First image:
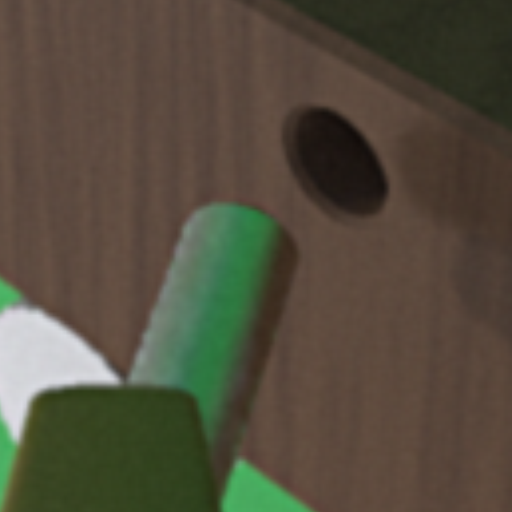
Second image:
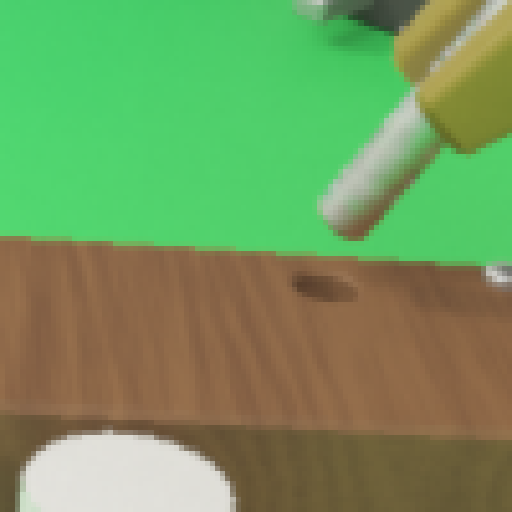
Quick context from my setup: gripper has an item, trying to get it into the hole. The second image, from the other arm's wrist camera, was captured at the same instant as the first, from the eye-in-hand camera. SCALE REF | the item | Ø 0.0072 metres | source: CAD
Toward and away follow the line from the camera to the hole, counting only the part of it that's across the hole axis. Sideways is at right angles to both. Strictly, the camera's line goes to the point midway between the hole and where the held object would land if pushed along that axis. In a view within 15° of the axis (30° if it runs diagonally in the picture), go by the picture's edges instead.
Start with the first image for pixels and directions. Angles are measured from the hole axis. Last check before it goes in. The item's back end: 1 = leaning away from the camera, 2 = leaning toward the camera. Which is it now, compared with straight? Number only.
2
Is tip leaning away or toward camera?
away
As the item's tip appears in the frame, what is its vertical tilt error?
Tip tilted up
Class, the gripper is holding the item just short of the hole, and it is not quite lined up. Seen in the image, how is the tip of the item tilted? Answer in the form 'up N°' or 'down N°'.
up 26.9°
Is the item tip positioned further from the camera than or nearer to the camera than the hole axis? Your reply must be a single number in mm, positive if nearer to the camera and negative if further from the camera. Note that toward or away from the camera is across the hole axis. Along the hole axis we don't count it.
-0.1
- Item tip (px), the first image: (247, 230)
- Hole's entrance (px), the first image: (334, 166)
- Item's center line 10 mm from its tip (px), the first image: (201, 363)
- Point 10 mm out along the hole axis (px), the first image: (227, 246)
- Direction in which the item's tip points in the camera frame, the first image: [0.30, -0.60, 0.74]
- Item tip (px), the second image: (337, 224)
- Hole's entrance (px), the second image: (327, 285)
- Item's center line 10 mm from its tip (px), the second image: (389, 164)
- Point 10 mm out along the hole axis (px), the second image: (340, 210)
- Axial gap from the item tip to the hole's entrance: 8.1 mm
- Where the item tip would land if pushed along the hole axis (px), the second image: (326, 285)
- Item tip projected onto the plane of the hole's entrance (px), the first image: (333, 166)
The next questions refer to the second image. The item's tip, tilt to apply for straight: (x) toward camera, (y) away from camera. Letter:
x
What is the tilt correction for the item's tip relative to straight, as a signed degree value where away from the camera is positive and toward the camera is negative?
-2.3°
